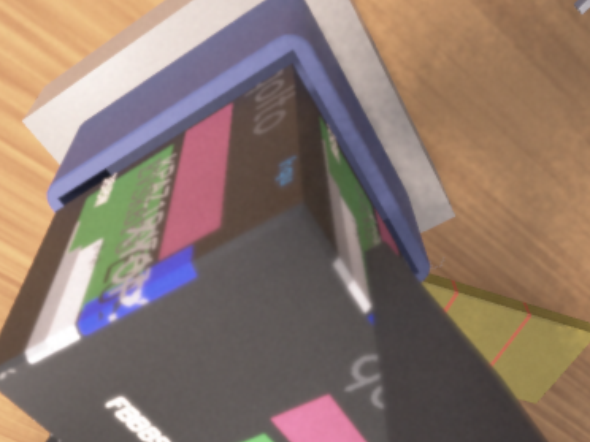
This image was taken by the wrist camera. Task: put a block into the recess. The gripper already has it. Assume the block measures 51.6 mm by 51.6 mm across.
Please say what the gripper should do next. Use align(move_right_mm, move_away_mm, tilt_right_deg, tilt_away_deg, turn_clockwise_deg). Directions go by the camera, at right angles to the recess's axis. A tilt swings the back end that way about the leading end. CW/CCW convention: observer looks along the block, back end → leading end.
align(0.0, -0.2, 0, 0, 0)
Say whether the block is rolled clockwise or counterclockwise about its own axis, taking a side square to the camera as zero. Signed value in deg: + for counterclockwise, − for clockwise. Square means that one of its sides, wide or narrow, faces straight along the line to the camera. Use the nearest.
35.1
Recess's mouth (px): [245, 237]
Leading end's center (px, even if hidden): [244, 246]
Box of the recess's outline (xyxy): [57, 48, 419, 369]
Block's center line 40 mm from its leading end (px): [238, 388]
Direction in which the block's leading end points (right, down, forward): [0.01, -0.66, 0.75]
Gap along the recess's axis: 3.2 mm
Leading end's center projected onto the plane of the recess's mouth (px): [245, 238]
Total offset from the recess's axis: 0.2 mm
